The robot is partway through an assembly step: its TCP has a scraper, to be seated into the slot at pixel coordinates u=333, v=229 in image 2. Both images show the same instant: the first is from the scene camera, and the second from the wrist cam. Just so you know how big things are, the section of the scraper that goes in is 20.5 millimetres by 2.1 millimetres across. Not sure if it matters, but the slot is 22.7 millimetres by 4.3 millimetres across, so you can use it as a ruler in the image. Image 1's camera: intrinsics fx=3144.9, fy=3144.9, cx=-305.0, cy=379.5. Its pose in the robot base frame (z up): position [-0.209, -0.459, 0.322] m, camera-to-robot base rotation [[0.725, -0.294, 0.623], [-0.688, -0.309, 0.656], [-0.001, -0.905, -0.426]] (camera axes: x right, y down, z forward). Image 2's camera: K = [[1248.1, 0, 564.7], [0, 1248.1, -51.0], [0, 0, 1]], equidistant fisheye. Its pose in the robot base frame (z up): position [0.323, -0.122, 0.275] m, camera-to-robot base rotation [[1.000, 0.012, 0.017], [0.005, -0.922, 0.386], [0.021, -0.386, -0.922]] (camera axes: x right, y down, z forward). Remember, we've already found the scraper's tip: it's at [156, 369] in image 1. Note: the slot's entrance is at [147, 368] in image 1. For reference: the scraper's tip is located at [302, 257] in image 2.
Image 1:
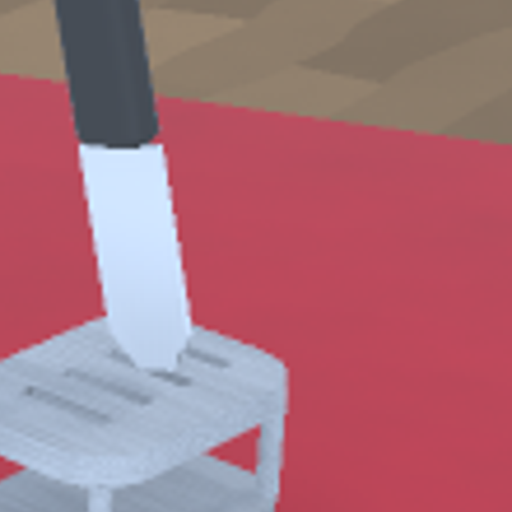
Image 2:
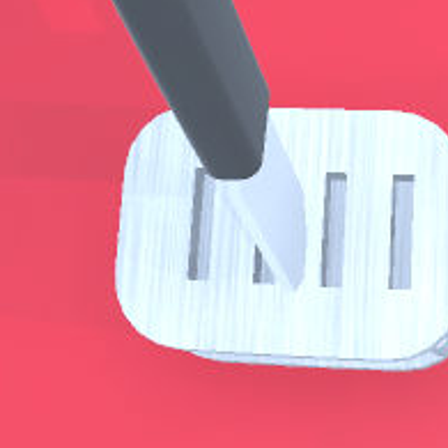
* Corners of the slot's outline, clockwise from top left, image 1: [100, 354], [113, 349], [195, 381], [183, 387]
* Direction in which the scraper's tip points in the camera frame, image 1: [0.20, 0.94, 0.28]
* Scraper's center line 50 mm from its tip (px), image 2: [239, 133]
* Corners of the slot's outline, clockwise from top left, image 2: [325, 172], [347, 172], [341, 287], [319, 286]
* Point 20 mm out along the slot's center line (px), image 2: [316, 210]
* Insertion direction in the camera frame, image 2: [-0.02, 0.39, 0.92]
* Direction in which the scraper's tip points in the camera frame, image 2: [0.02, 0.60, 0.80]
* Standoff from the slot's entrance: 3.5 mm
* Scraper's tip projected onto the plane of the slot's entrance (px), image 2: [306, 260]
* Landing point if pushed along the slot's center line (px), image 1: [155, 384]
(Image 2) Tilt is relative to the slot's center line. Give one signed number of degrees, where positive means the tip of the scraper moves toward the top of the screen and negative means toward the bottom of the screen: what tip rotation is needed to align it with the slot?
14
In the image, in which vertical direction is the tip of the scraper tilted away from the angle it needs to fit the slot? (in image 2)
Down
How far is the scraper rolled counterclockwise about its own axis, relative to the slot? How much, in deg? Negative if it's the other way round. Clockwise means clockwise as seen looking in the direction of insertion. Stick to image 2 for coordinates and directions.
2
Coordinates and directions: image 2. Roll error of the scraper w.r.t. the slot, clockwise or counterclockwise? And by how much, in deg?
Counterclockwise, 2 deg
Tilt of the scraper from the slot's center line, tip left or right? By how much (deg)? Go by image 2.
Right, 2 deg
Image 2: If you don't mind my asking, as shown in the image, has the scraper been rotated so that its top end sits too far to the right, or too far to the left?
Its top end sits 2° too far to the left.
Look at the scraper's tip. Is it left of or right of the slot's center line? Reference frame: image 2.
Left
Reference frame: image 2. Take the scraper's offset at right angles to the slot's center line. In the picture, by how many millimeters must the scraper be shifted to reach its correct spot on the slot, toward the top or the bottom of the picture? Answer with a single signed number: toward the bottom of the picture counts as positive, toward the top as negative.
-6.3 mm
